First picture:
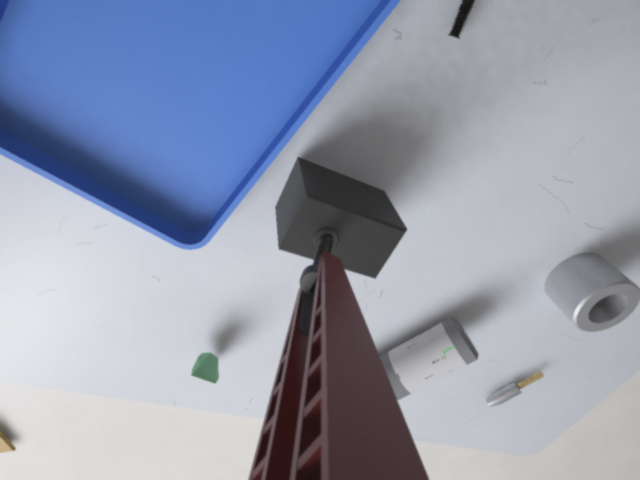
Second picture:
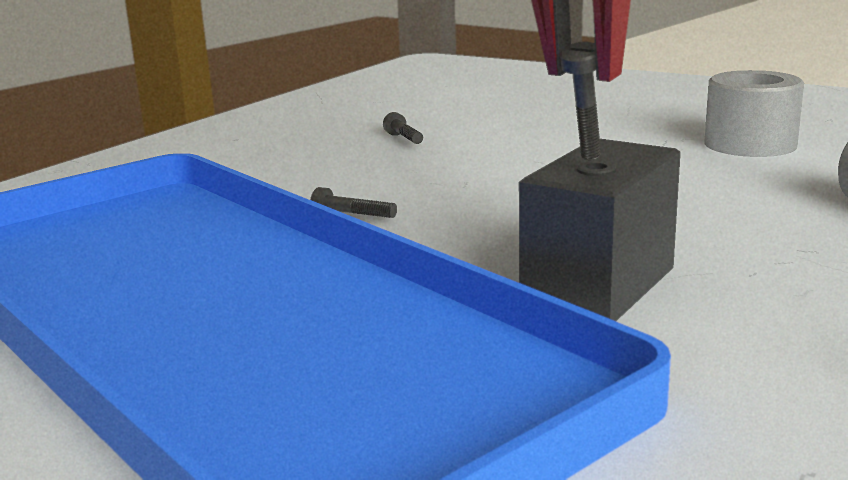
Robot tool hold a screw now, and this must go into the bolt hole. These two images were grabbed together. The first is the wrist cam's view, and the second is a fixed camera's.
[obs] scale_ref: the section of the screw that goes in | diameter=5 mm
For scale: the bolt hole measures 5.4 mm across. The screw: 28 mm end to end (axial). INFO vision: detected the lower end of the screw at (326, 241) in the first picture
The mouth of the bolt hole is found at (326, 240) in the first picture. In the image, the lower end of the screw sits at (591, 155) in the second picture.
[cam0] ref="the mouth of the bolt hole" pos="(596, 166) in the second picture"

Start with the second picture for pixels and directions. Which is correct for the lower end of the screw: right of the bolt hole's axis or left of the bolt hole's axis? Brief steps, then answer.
Tip at (591, 155), bolt hole at (596, 166)
Gap along the axis ≈ 2.8 mm
Pushed straight in, it lands at (590, 166)
Its miss has a component of 5.6 px left
Scale that way ≈ 4.12 px/mm
Offset = 5.6 / 4.12 = 1.4 mm
Answer: left
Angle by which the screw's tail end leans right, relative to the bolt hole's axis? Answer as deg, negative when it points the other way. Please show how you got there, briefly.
Tip at (591, 155)
20 mm back along its center line: (583, 82)
If it were straight, that would be at (593, 74)
The difference has a component of 9.2 px left
At about 4.31 px/mm, that's 9.2 / 4.31 = 2.1 mm
Its tail end leans asin(2.1 / 20) = 6° that way, so its tip points right
Answer: -6
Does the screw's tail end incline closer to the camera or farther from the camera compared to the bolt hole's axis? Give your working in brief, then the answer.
If it were straight, the screw would be seen about 74° from end-on
It's seen about 59° from end-on
Its tail end leans 74 - 59 = 15° closer to the camera, so its tip points farther from the camera
Answer: closer
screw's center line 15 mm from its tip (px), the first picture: (320, 262)
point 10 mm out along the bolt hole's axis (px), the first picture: (330, 255)
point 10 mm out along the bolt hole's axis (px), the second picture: (597, 126)
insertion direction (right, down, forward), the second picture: [0.04, 0.93, 0.36]
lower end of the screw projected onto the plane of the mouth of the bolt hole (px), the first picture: (325, 237)
